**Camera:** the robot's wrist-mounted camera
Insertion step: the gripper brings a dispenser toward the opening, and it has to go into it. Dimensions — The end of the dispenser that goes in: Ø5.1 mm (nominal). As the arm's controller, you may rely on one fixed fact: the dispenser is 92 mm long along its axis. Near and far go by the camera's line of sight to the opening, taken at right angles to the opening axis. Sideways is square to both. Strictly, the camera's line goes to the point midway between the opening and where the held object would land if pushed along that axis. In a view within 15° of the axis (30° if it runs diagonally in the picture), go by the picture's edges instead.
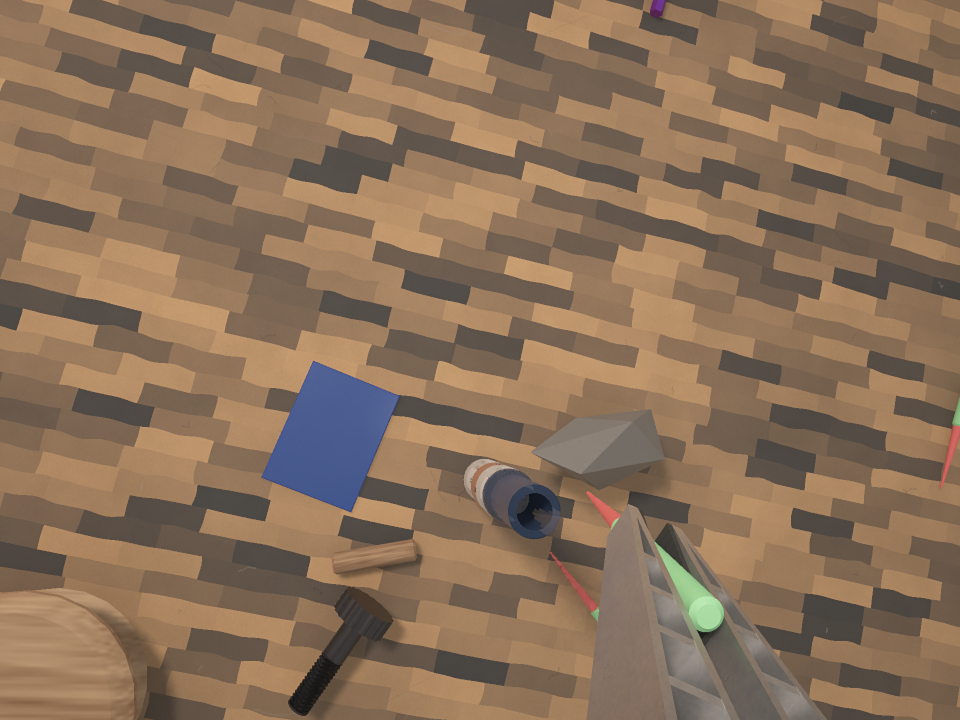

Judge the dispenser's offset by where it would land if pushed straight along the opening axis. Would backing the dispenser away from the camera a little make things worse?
Yes
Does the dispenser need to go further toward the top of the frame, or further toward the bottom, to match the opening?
Further toward the bottom
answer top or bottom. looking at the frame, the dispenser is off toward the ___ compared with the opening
top
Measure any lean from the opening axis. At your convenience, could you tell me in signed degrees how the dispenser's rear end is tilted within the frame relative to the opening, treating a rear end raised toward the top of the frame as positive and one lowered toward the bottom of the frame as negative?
-8°
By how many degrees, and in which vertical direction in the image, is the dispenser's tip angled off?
8° up
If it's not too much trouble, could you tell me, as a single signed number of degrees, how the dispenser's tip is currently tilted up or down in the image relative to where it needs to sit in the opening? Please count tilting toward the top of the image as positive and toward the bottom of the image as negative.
+8°
